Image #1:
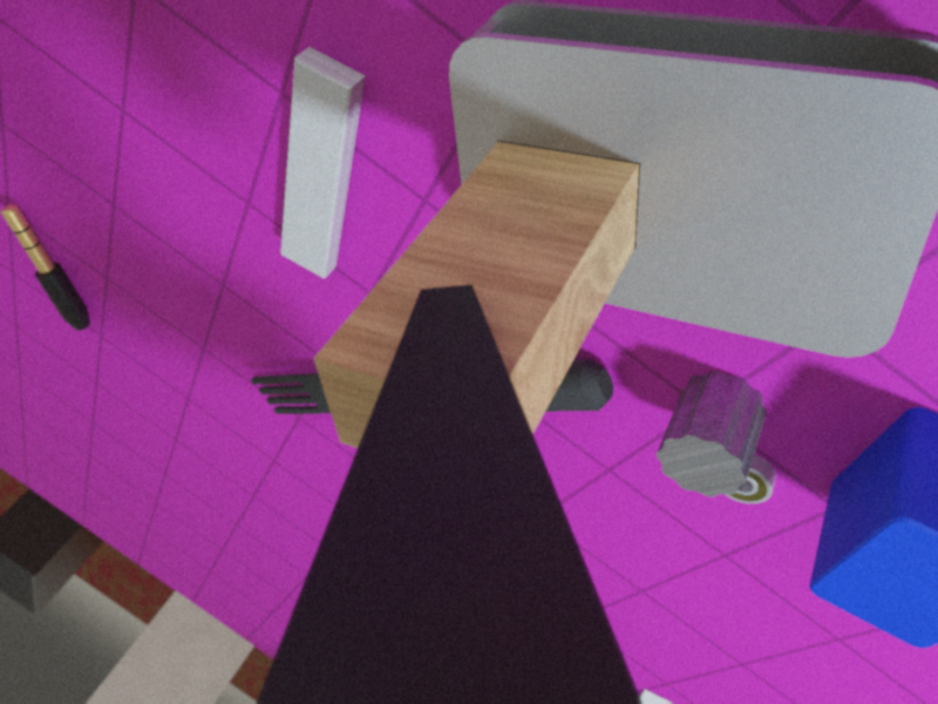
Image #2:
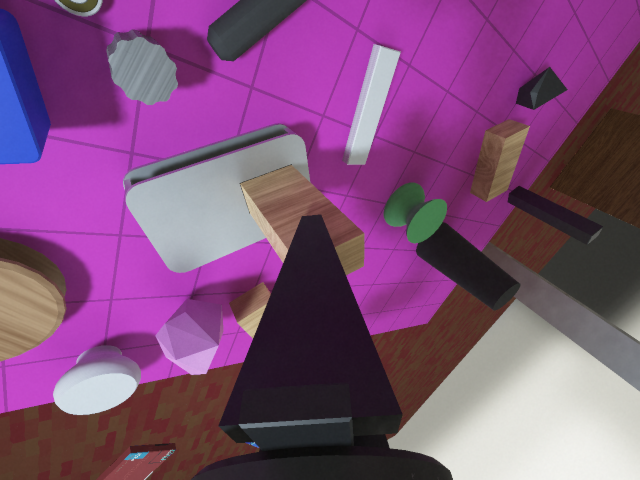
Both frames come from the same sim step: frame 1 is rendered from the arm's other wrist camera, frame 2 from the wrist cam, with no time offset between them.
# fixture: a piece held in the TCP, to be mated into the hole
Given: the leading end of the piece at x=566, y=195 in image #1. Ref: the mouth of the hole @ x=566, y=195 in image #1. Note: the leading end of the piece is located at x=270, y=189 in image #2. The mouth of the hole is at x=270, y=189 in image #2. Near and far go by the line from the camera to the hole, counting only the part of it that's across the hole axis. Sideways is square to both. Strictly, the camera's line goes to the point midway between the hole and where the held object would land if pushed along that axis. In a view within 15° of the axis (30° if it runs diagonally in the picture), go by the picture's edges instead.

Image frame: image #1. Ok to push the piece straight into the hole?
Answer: Yes. It's lined up and straight, so slide it straight in.

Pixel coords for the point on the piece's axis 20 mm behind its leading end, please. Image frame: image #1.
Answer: x=530, y=249

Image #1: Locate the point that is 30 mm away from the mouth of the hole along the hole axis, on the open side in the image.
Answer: x=509, y=278

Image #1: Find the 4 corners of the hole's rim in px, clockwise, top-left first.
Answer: x=497, y=140, x=640, y=162, x=635, y=250, x=503, y=223

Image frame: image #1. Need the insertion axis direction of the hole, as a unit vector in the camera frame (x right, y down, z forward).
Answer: [0.44, -0.65, 0.62]

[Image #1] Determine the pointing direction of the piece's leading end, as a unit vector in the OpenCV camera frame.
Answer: [0.44, -0.65, 0.62]

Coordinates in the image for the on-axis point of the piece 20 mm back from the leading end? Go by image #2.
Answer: x=284, y=206

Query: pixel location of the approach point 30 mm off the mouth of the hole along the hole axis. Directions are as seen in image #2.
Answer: x=292, y=216

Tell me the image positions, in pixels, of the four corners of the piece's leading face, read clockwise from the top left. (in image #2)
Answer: x=240, y=183, x=291, y=164, x=296, y=194, x=250, y=213

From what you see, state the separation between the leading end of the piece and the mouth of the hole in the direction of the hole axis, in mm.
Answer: 0

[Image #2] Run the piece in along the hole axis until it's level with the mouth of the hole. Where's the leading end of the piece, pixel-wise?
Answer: x=270, y=189

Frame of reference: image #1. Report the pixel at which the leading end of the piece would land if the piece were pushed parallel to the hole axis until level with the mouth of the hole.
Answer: x=566, y=195
